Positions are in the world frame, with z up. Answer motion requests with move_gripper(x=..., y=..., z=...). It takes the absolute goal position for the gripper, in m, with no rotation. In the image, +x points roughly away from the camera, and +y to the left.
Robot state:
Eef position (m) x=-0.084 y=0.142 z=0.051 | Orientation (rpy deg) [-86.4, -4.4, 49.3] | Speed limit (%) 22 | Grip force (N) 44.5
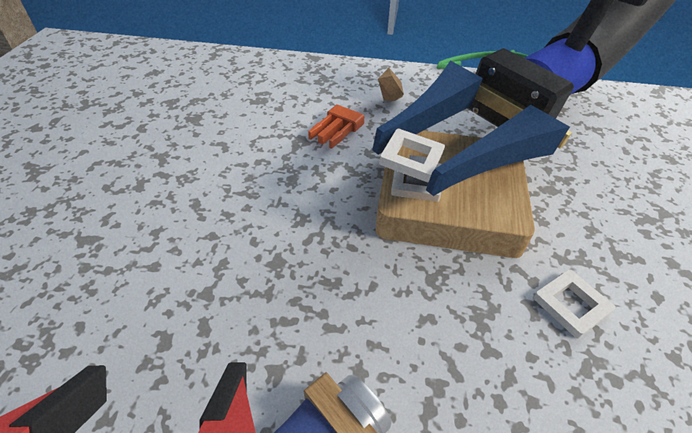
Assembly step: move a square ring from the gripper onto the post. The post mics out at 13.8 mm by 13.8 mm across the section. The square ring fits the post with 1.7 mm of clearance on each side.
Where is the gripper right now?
x=-0.084 y=0.142 z=0.051
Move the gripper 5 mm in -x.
move_gripper(x=-0.089, y=0.142, z=0.051)
